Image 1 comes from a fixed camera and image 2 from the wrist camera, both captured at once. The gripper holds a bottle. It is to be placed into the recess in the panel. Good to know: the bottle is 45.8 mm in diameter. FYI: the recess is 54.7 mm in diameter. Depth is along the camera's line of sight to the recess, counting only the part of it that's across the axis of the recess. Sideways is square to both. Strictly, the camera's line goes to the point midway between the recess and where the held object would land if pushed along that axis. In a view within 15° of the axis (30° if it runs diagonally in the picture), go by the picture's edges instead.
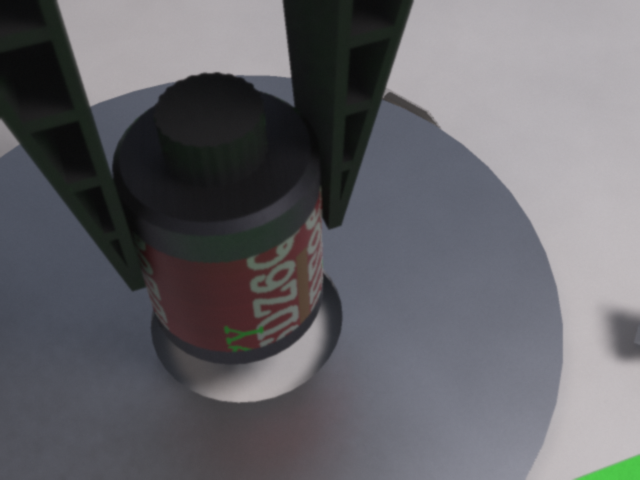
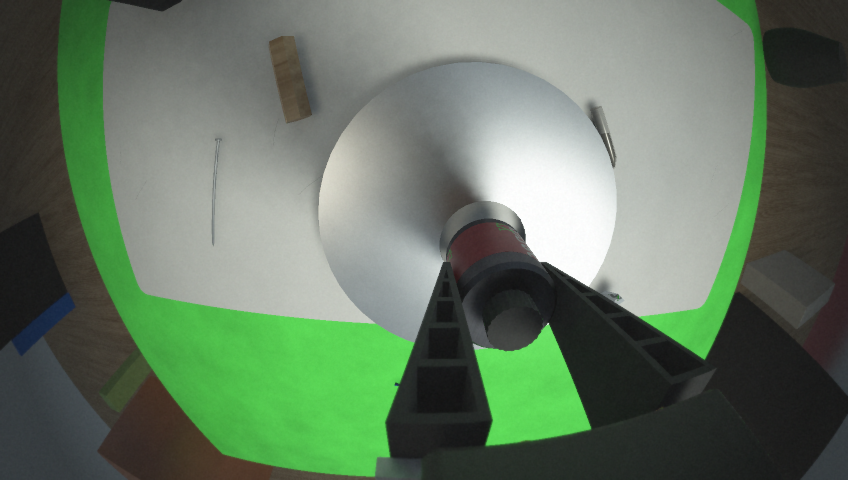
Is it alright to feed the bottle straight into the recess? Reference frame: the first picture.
Yes. It's lined up and straight, so push it straight in.
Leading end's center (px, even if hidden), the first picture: (238, 294)
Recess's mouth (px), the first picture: (246, 315)
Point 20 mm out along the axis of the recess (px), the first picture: (240, 274)
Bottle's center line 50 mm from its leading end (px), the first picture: (218, 167)
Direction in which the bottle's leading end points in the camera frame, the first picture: [0.02, 0.62, 0.78]
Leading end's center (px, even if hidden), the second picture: (485, 255)
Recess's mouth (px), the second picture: (483, 243)
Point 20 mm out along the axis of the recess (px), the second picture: (490, 258)
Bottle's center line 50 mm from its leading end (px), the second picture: (505, 304)
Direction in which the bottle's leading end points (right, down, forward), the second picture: [0.00, -0.39, 0.92]
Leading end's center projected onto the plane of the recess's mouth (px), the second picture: (481, 245)
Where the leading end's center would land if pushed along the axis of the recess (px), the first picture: (243, 320)
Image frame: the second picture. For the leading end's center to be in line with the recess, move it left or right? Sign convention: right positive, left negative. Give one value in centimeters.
0.19
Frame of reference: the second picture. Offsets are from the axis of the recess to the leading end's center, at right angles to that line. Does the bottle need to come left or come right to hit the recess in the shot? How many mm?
Right, 1.9 mm
